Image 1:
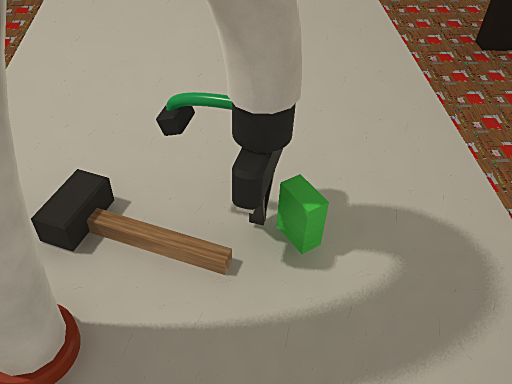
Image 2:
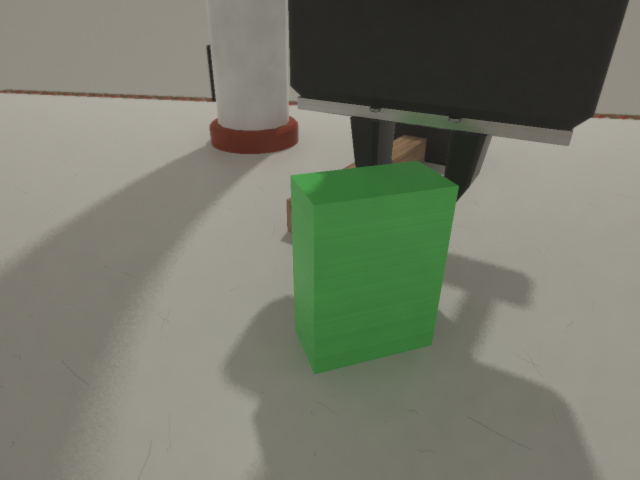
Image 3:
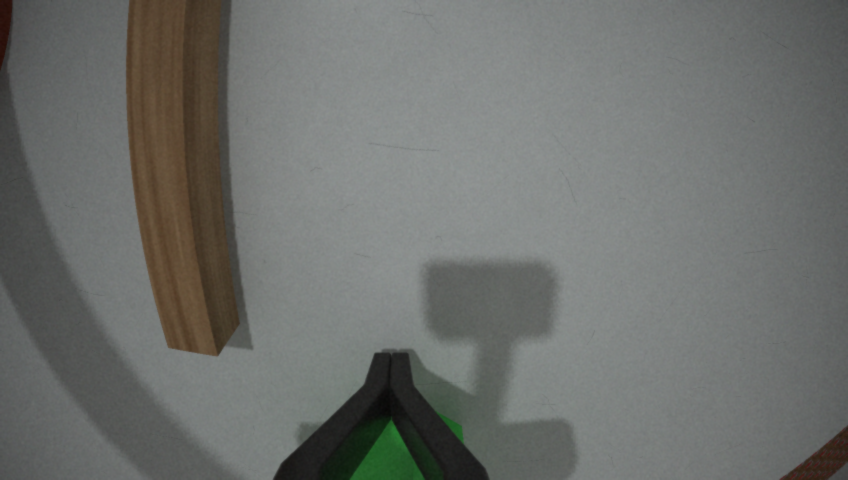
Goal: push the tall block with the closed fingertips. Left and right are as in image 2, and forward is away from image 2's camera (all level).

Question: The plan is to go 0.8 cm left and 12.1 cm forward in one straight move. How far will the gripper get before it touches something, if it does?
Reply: About 8.7 cm
